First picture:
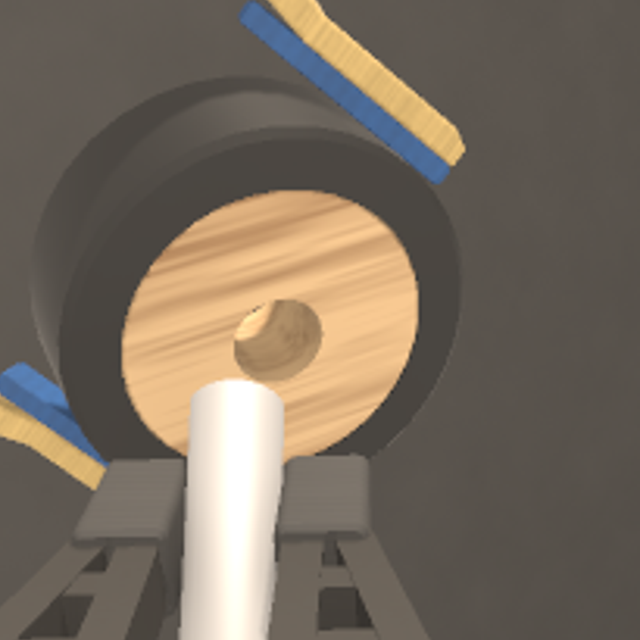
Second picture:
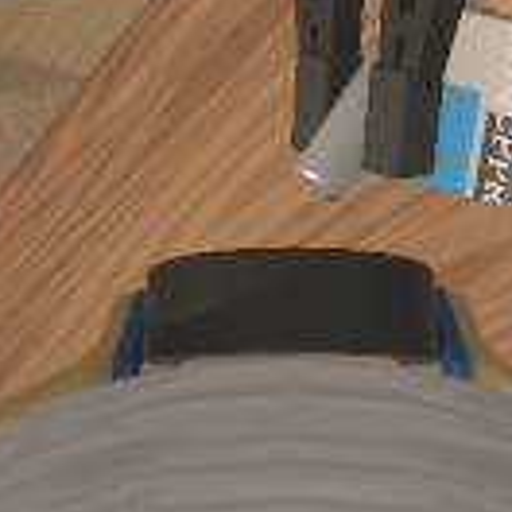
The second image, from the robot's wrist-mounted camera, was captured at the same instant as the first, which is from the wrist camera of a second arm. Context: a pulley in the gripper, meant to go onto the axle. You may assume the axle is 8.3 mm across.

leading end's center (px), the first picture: (278, 341)
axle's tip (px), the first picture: (237, 400)
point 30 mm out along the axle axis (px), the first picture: (244, 140)
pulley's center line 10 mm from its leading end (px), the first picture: (245, 294)
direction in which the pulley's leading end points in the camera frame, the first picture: [0.44, 0.62, -0.64]
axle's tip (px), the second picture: (315, 187)
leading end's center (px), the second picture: (290, 272)
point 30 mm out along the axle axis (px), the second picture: (199, 364)
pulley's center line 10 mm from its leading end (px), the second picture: (290, 339)
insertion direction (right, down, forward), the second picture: [0.54, -0.83, 0.14]
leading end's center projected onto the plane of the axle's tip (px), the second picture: (330, 210)
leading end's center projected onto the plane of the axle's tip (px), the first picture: (277, 440)
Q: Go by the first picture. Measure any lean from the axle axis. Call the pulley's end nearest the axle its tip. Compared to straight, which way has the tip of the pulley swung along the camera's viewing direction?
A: Toward the camera
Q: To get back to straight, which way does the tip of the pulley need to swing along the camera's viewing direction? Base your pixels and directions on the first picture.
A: Away from the camera
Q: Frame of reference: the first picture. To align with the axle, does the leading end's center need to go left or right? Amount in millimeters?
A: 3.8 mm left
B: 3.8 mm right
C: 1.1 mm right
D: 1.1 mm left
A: A
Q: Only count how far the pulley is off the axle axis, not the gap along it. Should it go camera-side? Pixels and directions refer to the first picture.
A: Yes.
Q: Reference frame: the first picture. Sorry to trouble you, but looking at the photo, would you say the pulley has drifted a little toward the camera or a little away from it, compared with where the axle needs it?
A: away
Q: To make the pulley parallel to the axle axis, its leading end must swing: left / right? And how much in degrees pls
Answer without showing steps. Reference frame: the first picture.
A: left, 20.1 deg
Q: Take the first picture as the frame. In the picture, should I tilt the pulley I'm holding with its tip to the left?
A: Yes
